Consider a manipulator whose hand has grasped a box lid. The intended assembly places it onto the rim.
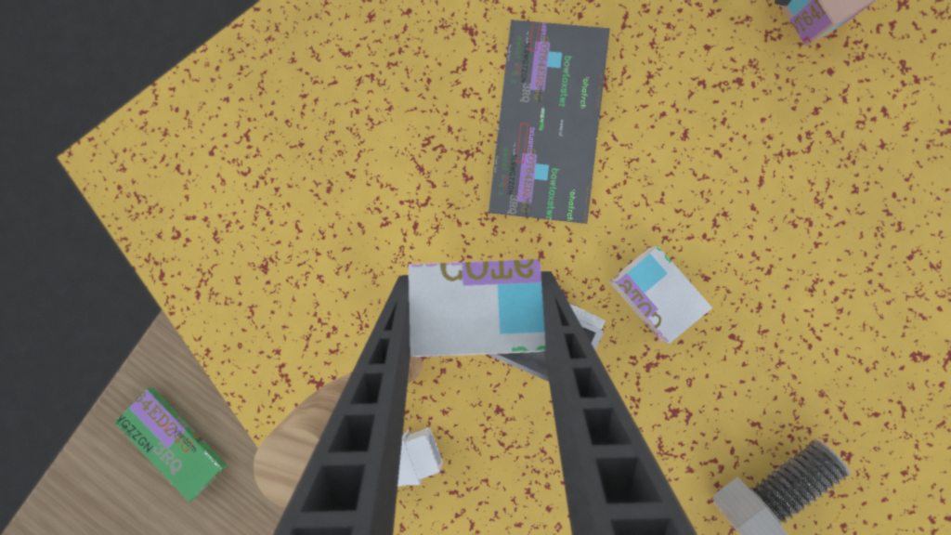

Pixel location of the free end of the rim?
x=541, y=341
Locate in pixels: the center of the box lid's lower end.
x=476, y=312
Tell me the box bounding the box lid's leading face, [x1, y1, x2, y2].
[415, 269, 538, 357]
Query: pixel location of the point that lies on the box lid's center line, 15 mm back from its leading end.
x=476, y=307
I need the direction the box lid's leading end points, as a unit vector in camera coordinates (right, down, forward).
[0.00, 0.17, 0.98]
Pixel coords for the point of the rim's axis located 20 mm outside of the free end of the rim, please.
x=545, y=350
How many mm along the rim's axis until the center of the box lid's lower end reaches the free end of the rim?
Hard to tell when looking along the axis: probably 0 to 16 mm. A look from the side would settle it.
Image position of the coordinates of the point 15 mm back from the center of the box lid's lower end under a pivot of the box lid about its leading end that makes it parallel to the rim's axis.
x=473, y=316
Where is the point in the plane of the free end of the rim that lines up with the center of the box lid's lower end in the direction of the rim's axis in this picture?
x=477, y=311
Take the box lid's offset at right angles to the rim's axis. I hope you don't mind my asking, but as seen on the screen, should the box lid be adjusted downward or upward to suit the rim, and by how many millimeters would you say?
Downward, 9.2 mm
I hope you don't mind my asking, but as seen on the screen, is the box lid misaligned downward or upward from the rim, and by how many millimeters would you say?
Upward, 9.2 mm
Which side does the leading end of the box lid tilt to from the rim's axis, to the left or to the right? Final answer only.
Left
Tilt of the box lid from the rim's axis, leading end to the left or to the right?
Left
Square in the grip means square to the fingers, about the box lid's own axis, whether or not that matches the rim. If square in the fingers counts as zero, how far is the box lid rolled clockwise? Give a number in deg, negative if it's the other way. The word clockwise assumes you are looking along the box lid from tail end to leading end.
-1
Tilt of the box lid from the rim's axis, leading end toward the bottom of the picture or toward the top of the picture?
Down
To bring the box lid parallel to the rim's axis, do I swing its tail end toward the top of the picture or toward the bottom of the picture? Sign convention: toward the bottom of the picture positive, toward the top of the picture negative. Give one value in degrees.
9
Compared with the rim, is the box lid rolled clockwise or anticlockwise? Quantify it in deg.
Anticlockwise, 26°
